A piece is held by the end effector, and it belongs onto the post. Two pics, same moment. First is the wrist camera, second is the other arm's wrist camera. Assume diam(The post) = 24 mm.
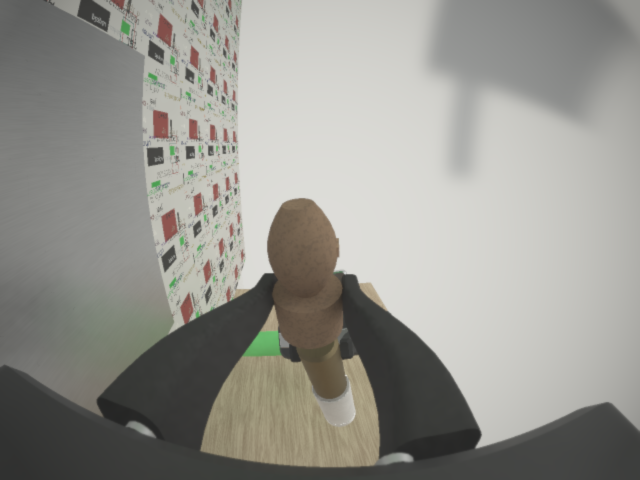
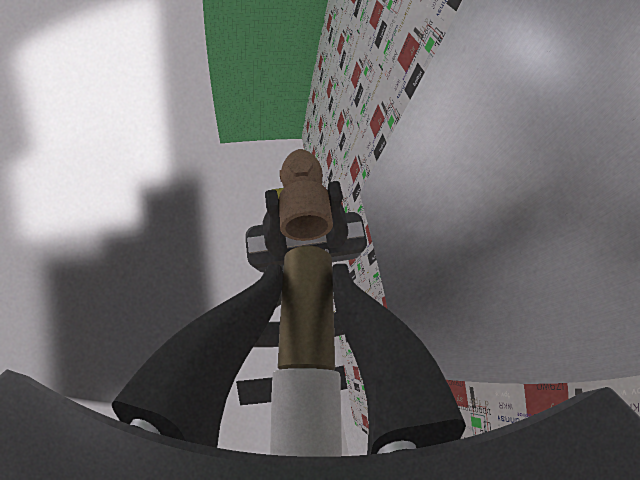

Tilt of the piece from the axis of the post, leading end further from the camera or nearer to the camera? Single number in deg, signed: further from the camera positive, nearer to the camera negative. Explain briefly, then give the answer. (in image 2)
Leading end at (306, 227)
50 mm back along its center line: (300, 166)
If it were straight, that would be at (308, 172)
The difference has a component of 6.0 px nearer to the camera
At about 1.12 px/mm, that's 6.0 / 1.12 = 5.4 mm
Its rear end leans asin(5.4 / 50) = 6° that way, so its leading end points further from the camera
So: +6
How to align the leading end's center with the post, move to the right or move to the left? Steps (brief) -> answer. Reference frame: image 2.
Leading end at (306, 227), post at (308, 256)
Gap along the axis ≈ 23.3 mm
Pushed straight on, it lands at (305, 262)
Its miss has a component of 2.3 px to the left
Scale that way ≈ 1.94 px/mm
Offset = 2.3 / 1.94 = 1.2 mm
So: Right
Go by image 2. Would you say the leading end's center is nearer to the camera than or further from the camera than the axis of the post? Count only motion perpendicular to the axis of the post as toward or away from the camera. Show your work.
Image 2: leading end at (306, 227), post at (308, 256)
Image 1: leading end at (311, 325), post at (316, 342)
Let g be the gap along the axis, d the offset away from image 2's camera, and s the offset to the right in image 2
s ≈ -1.2 mm
In image 2 it looks 16.6 mm out along the axis: 0.84 g - 0.54 d = 16.6
In image 1 it looks 9.0 mm out along the axis: 0.58 g - 0.8 d + 0.17 s = 9.0
Solving: g = 23.2 mm, d = 5.3 mm
So: Further
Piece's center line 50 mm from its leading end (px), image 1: (300, 231)
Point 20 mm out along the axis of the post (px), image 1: (309, 321)
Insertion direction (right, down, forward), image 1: [0.16, 0.81, 0.56]
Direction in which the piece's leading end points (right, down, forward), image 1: [0.06, 0.88, 0.47]
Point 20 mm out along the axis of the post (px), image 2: (308, 226)
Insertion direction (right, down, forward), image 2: [0.01, 0.80, -0.59]
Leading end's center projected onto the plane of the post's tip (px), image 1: (319, 350)
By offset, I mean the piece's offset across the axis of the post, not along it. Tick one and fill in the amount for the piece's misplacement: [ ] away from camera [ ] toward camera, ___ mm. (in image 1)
Toward camera, 5.5 mm
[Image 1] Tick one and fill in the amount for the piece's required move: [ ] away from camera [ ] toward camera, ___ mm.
Away from camera, 5.5 mm
